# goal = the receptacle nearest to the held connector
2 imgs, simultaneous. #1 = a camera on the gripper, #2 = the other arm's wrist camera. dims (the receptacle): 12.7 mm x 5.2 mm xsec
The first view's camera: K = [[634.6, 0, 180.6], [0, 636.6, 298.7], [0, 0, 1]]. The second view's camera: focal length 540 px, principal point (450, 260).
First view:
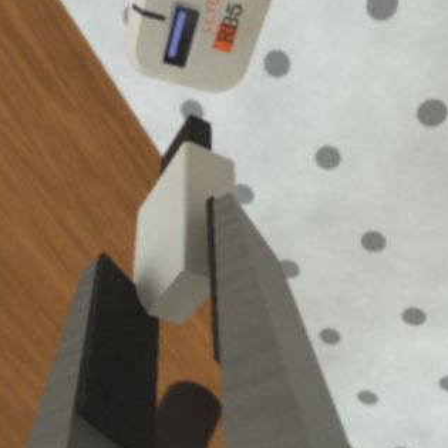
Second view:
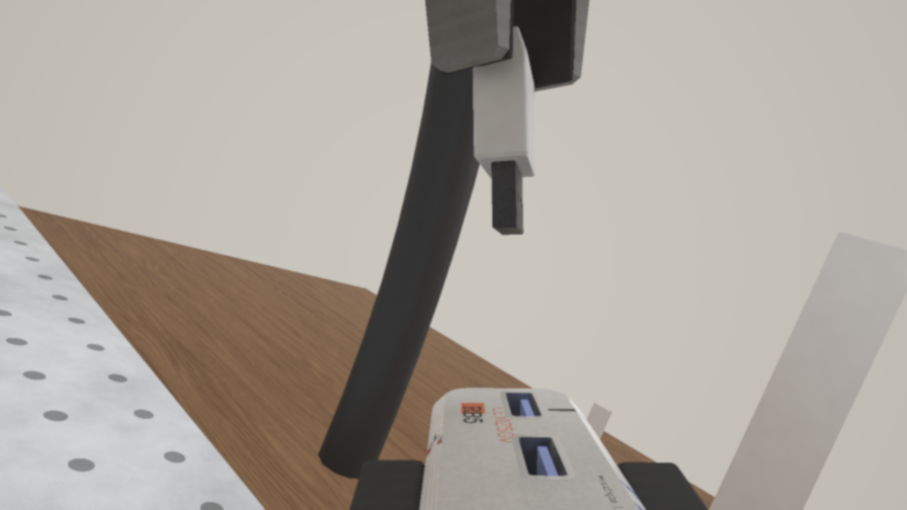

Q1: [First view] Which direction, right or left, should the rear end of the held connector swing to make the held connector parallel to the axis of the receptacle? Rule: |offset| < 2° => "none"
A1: none

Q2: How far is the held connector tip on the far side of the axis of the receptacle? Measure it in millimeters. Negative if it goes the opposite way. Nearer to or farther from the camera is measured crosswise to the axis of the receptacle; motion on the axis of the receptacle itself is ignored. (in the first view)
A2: 6.2

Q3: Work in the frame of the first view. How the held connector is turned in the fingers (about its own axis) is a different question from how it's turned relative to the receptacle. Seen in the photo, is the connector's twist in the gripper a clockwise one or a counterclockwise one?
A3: It's a counterclockwise twist.

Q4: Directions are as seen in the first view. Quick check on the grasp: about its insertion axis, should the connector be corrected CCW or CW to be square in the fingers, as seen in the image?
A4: CW

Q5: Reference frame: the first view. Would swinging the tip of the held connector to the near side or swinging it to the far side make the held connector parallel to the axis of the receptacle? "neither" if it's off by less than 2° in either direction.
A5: far side

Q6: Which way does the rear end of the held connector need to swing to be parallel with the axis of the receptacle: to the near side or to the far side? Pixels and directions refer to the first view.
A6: near side

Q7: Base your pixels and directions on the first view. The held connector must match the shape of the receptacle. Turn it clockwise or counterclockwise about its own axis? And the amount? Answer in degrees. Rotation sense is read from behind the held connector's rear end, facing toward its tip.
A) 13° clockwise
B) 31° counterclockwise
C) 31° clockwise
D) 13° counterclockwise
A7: D

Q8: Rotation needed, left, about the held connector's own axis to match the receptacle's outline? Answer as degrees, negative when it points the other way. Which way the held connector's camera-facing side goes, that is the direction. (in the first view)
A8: 13
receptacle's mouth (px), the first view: (180, 37)
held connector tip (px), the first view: (185, 141)
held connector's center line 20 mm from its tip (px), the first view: (183, 220)
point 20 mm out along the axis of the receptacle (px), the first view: (181, 81)
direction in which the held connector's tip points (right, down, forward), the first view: [0.02, -0.80, 0.60]
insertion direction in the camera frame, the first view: [0.00, -0.71, 0.71]
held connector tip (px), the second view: (508, 231)
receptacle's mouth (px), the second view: (522, 403)
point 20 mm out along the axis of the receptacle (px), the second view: (524, 293)
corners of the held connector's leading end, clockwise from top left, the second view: (491, 228), (517, 227), (523, 234), (501, 235)
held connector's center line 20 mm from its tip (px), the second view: (506, 126)
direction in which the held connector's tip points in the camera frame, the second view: [0.01, 1.00, -0.07]
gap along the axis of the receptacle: 30.9 mm
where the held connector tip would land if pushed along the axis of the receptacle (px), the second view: (506, 393)
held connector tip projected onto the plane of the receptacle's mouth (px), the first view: (184, 65)

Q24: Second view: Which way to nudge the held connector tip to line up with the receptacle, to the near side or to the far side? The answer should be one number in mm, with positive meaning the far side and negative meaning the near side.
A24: -5.5

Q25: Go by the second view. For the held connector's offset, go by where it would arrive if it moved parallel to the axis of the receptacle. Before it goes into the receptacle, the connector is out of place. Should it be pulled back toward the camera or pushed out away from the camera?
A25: Pulled back
